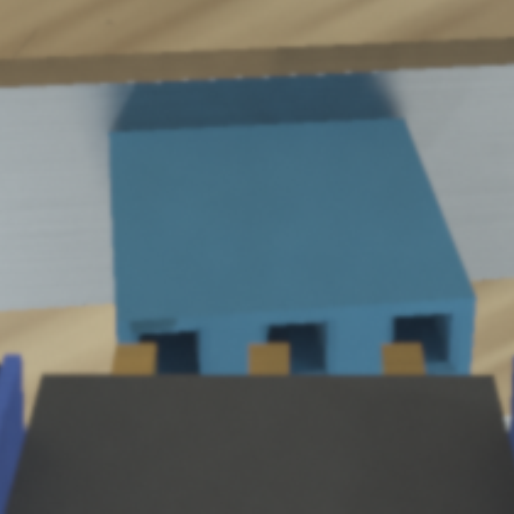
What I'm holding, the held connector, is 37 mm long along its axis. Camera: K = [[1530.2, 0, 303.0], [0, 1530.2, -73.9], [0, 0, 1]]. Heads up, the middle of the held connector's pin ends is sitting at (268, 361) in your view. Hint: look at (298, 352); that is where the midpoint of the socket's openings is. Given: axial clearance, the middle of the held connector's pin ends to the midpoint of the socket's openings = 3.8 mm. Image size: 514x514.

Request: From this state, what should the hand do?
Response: Swing the held connector's back end 6 degrees to the right and 9 degrees away from the viewer, pivoting on its leading end. Shift the held connector 3 mm to the right and 3 mm away from the viewer. Then push it straight in.

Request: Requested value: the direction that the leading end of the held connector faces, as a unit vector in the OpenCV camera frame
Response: [-0.02, -0.26, 0.97]

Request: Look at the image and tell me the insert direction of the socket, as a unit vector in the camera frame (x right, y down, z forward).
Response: [-0.14, -0.38, 0.92]

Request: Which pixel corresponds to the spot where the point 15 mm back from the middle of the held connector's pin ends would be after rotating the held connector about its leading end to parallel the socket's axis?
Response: (289, 478)

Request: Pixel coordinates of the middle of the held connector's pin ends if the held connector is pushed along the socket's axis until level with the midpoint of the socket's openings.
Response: (263, 335)
